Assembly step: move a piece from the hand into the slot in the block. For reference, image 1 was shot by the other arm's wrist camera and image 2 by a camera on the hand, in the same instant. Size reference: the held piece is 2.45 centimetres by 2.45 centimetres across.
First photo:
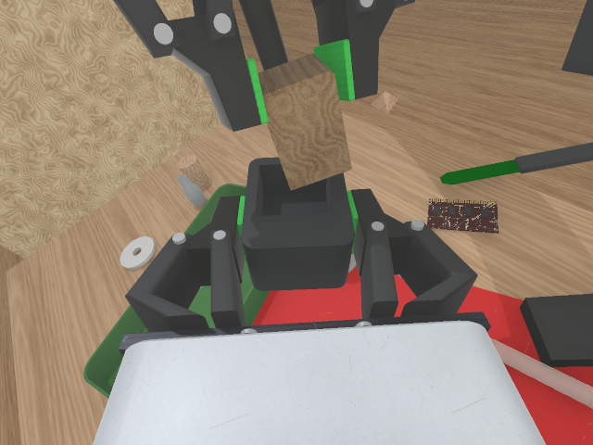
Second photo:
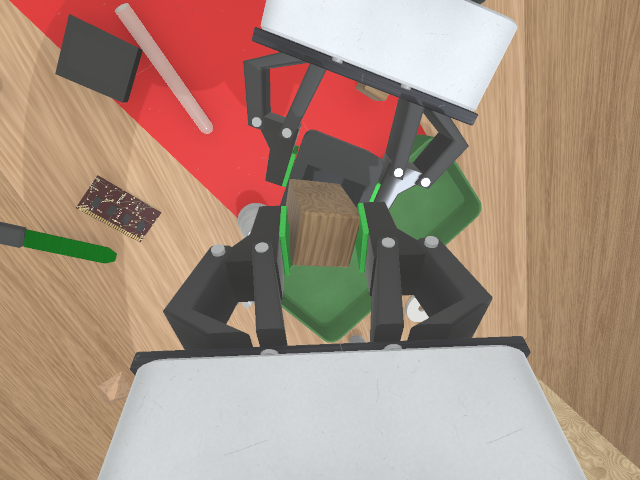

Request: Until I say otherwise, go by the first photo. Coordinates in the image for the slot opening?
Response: x=294, y=187

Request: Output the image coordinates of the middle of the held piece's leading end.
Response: x=314, y=165

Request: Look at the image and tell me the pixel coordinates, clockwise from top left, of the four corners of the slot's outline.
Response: x=259, y=165, x=327, y=162, x=334, y=213, x=255, y=216

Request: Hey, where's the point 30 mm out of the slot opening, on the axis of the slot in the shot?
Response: x=291, y=126

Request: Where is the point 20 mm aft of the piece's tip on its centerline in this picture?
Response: x=301, y=121

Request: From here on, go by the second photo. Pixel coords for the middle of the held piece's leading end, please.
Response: x=310, y=204

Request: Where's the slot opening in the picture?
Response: x=325, y=204

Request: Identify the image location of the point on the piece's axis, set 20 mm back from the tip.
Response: x=318, y=222

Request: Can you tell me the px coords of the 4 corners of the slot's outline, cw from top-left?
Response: x=307, y=164, x=365, y=186, x=342, y=240, x=287, y=221

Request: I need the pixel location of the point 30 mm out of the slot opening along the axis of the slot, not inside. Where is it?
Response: x=328, y=220

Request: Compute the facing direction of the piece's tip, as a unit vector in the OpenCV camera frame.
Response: [-0.21, -0.50, 0.84]

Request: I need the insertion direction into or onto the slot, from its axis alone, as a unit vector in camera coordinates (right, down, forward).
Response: [-0.02, -0.34, 0.94]

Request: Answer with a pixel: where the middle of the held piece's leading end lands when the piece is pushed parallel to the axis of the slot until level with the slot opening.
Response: x=310, y=198

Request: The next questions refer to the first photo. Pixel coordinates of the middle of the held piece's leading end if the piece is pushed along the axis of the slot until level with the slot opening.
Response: x=313, y=186

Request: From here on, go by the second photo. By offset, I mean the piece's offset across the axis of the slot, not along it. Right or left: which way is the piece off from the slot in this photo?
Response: It's off to the left.

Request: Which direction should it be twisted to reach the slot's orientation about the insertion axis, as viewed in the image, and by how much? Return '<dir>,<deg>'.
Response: clockwise,11

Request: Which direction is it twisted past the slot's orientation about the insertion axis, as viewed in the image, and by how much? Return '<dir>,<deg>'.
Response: counterclockwise,11

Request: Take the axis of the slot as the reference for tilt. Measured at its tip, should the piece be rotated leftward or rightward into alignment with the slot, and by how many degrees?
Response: Rightward, 11°

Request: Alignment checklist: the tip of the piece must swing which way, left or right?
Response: right

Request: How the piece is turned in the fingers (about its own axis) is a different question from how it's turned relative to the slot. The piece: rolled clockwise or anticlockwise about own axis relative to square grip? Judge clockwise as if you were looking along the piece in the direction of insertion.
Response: clockwise

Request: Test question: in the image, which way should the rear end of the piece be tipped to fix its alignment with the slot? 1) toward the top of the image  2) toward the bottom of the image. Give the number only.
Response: 1

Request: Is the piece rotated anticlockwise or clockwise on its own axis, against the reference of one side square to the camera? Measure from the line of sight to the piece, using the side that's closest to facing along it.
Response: clockwise

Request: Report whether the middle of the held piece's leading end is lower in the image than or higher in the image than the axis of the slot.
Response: higher

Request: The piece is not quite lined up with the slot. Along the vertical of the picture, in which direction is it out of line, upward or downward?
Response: Upward

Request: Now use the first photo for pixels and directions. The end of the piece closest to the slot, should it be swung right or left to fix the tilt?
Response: It should be swung left.
